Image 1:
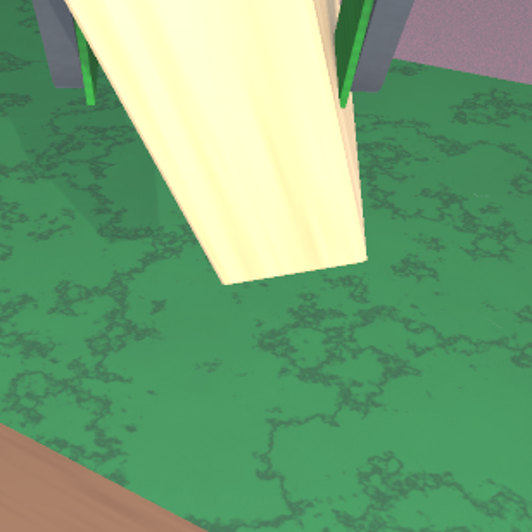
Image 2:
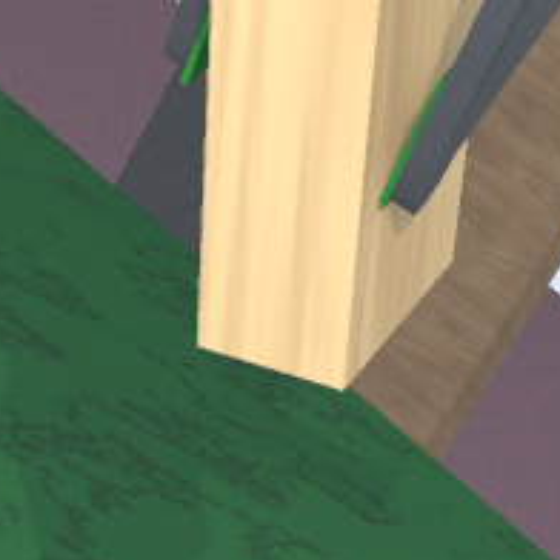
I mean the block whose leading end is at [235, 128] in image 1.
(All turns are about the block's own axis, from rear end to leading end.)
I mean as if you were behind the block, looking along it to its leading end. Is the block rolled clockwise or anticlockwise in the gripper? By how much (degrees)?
Clockwise, 19°

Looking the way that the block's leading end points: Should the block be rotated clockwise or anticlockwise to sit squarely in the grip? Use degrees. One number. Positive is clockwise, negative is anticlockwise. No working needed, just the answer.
-19

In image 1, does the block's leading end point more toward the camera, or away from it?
Toward
